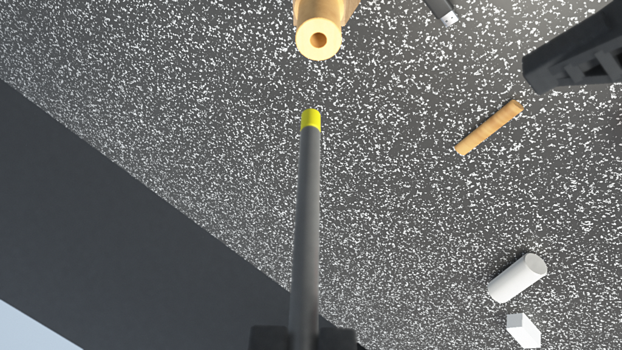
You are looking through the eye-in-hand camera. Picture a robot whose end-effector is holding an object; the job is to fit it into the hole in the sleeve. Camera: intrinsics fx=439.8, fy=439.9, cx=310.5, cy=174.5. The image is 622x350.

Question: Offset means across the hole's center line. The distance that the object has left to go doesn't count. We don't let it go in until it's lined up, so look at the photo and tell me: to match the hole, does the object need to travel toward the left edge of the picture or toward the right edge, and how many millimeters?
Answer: Toward the right edge, 2.3 mm
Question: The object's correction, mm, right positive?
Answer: 2.3 mm
